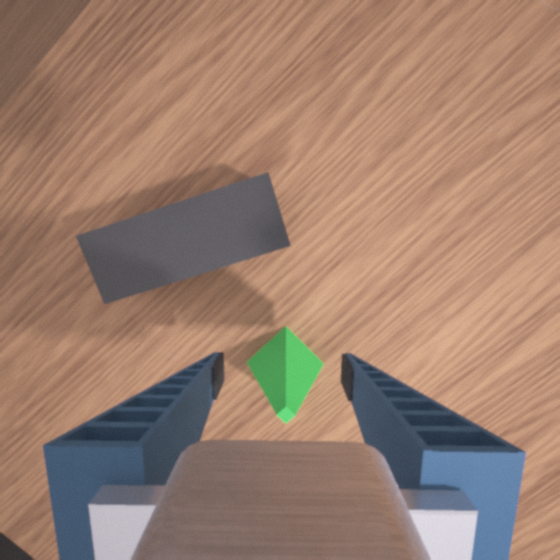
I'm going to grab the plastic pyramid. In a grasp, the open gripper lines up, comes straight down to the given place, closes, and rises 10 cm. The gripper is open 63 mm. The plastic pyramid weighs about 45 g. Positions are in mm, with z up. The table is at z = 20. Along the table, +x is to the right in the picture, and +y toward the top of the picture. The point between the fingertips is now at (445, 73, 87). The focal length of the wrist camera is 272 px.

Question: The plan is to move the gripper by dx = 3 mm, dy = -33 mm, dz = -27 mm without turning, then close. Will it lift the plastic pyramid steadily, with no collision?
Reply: Yes.

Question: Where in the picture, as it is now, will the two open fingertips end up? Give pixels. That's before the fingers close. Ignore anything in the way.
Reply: (238, 394) and (334, 395)

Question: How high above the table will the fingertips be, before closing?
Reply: 40 mm

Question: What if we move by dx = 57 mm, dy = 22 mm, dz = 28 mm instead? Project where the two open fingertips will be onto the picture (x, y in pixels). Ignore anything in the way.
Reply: (341, 349) and (489, 351)

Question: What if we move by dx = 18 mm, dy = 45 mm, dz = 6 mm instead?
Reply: (254, 287) and (383, 288)

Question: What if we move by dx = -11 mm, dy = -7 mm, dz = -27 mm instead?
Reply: (216, 357) and (314, 358)

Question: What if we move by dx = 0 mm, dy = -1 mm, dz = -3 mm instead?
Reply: (225, 364) and (339, 365)

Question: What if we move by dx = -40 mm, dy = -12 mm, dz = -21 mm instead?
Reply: (169, 368) and (269, 369)

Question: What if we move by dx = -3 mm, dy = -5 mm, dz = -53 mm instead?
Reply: (236, 338) and (321, 339)

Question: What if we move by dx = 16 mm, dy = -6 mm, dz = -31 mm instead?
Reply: (258, 353) and (354, 354)
